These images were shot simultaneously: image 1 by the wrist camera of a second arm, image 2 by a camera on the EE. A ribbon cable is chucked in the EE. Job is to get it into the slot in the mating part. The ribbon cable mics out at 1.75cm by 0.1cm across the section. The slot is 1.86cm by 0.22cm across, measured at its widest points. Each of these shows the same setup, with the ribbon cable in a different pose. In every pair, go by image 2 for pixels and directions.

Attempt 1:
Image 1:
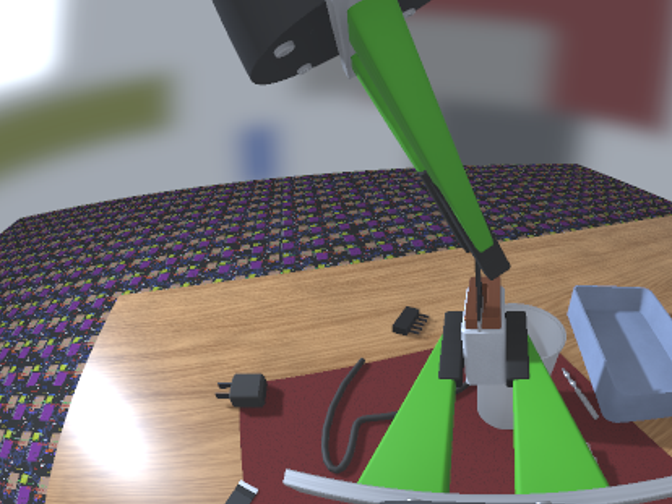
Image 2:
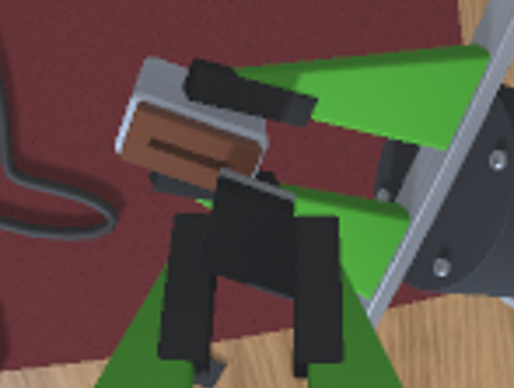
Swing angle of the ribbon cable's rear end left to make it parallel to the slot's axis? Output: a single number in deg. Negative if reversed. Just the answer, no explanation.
-4.6
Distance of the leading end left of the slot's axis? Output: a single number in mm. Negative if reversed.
-15
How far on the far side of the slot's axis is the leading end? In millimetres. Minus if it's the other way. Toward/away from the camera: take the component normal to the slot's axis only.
6
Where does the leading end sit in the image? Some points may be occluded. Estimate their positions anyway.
(257, 182)
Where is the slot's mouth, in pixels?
(190, 155)
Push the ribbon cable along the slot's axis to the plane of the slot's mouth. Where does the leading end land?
(257, 180)

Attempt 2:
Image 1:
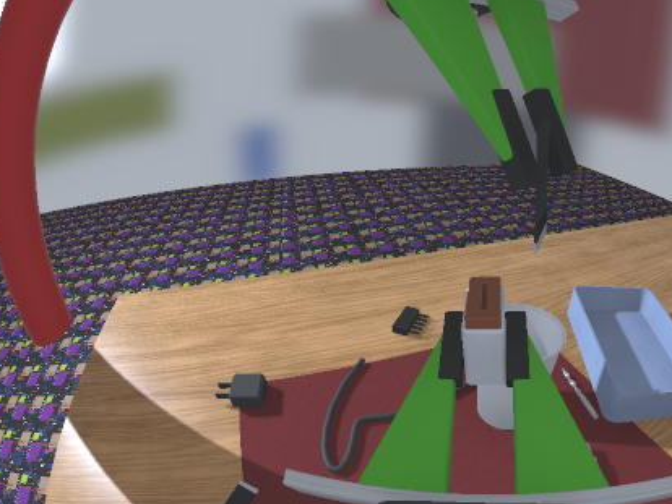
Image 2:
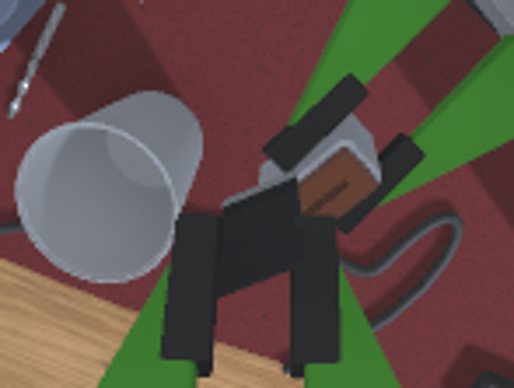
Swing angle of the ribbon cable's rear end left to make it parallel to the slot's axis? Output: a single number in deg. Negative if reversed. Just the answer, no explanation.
2.7
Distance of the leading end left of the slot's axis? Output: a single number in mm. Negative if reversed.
14
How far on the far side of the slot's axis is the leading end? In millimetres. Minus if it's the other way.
-15
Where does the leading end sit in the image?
(259, 187)
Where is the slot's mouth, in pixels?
(319, 204)
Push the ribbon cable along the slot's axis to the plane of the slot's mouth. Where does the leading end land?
(263, 148)

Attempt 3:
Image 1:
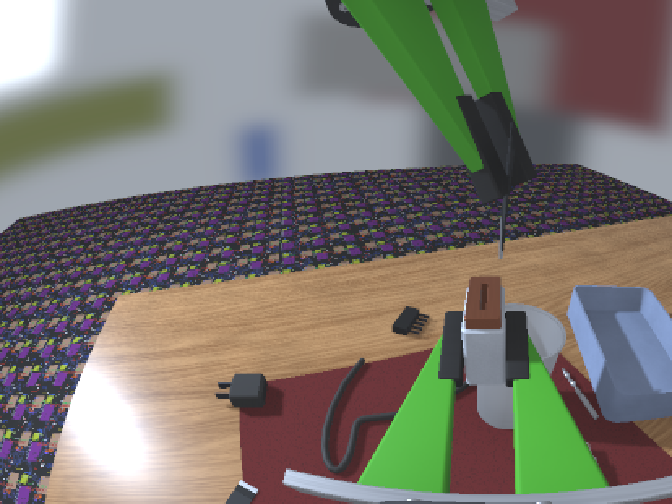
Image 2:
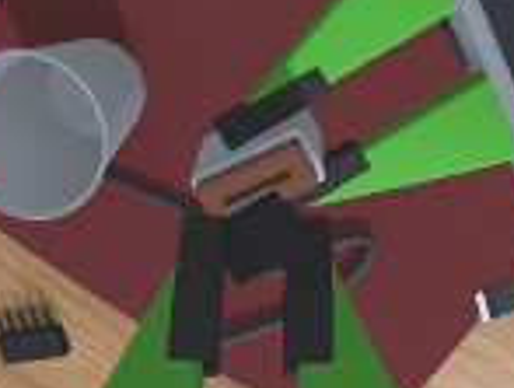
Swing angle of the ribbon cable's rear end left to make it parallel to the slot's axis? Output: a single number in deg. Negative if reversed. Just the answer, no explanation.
12.5
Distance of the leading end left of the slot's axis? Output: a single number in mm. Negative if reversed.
4
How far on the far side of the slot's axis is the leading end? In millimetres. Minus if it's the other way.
-6
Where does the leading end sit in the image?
(236, 207)
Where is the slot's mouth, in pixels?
(256, 188)
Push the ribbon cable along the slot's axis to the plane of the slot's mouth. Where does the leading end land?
(243, 166)
